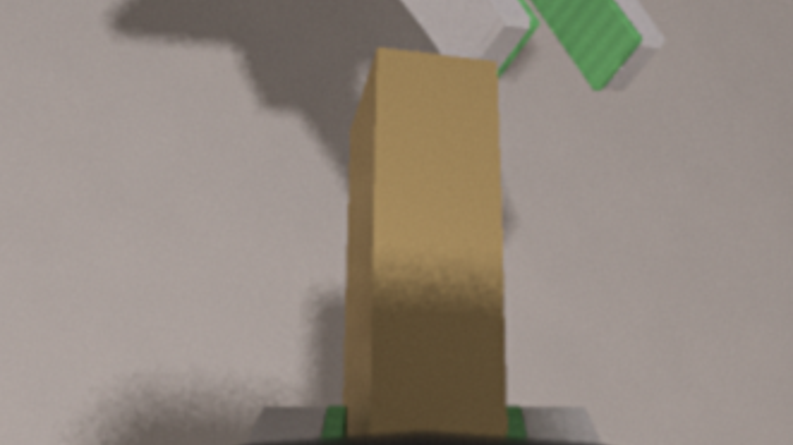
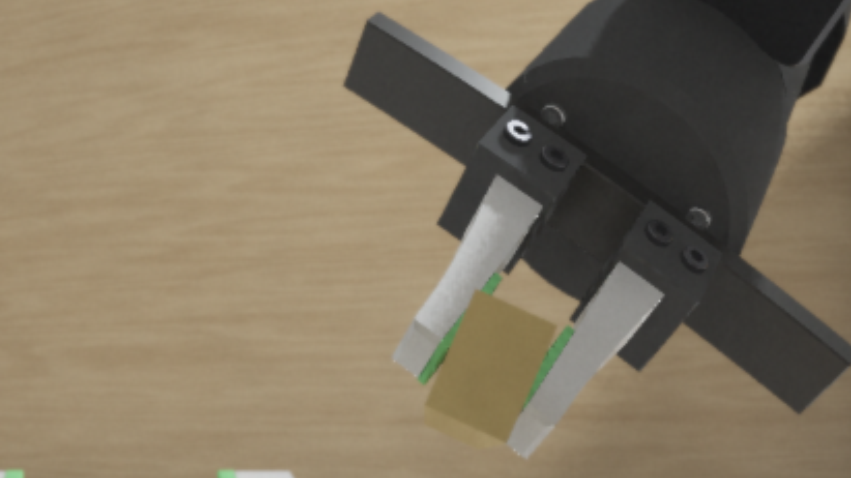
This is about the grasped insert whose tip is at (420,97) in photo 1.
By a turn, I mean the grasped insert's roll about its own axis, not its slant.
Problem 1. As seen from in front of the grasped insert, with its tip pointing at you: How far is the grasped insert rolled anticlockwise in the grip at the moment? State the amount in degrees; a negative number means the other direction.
12
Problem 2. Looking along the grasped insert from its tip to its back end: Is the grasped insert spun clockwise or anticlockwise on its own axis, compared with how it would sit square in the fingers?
anticlockwise
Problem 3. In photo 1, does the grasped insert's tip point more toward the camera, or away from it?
away
